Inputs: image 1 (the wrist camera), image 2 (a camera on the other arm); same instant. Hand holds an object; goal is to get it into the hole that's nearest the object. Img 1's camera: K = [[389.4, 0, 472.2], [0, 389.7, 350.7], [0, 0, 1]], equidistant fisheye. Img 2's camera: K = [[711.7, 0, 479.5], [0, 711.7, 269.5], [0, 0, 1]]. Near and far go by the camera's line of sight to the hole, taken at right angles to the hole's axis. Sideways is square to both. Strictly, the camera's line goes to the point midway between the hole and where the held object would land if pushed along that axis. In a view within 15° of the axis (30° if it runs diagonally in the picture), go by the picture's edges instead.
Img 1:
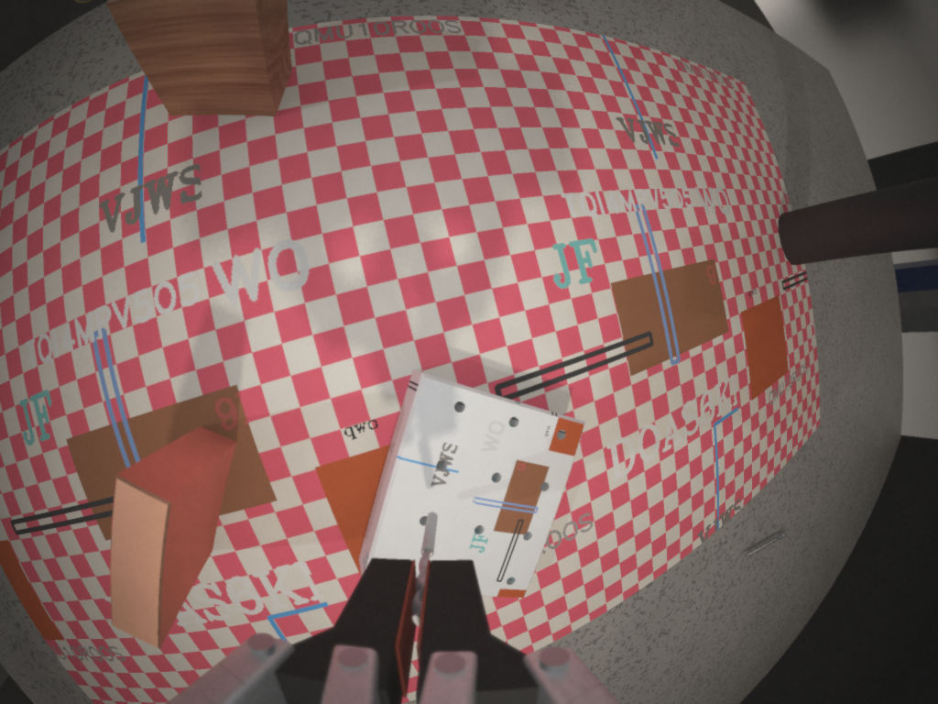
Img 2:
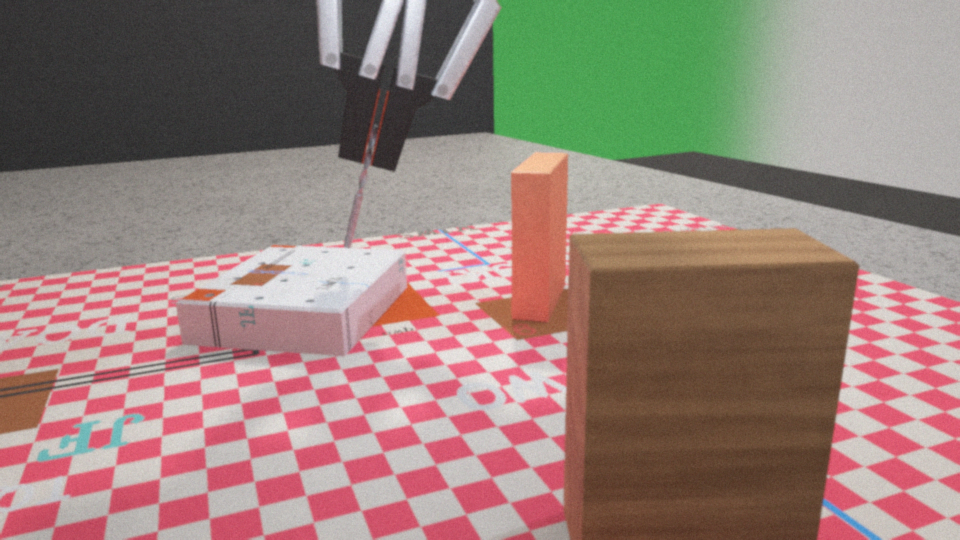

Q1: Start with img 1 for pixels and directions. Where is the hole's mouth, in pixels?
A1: (424, 520)
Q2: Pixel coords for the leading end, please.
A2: (432, 516)
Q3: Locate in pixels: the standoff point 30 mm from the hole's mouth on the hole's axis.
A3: (447, 562)
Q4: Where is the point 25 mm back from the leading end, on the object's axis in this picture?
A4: (427, 554)
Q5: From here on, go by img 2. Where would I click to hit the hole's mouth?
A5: (350, 267)
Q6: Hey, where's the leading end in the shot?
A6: (346, 247)
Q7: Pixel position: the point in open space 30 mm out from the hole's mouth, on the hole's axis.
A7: (345, 200)
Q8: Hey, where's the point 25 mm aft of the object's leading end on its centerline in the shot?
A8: (360, 191)
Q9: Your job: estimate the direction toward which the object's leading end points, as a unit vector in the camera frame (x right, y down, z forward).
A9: [-0.27, 0.93, 0.26]
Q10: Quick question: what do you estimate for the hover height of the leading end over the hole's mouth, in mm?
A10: 11.0
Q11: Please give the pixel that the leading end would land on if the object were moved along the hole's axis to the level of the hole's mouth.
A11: (348, 272)
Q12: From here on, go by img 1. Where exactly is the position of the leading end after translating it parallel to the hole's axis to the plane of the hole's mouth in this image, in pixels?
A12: (425, 503)
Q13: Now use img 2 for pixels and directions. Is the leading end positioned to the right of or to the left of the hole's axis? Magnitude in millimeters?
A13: 0.9 mm left
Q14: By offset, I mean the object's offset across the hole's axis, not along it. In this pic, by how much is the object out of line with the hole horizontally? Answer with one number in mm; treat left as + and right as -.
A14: +0.9 mm
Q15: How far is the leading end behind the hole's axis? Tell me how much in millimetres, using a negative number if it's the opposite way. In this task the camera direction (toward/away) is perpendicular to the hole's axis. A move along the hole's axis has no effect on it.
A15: -6.6
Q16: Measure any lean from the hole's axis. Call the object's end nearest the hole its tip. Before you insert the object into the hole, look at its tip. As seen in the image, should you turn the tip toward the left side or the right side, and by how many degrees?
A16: The right side, 17 degrees
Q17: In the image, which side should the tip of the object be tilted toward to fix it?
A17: Right
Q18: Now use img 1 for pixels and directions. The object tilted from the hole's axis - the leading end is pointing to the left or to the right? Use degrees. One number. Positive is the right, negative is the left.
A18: 15
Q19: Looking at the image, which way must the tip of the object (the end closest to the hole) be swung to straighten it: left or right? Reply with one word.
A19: left
